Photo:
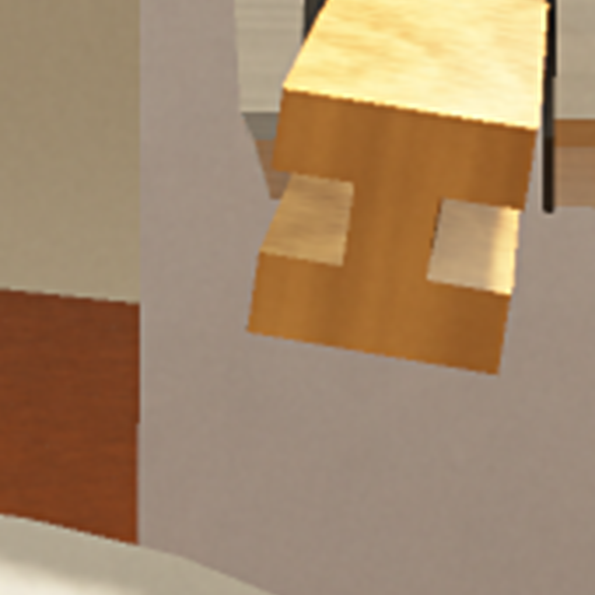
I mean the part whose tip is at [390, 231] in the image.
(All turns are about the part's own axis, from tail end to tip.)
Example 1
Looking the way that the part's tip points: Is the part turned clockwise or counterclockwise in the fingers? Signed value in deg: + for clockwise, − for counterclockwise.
-8

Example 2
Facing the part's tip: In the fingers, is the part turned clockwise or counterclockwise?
clockwise

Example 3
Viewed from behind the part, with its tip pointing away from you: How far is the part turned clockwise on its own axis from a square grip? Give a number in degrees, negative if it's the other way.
-8

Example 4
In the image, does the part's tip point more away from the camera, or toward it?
toward
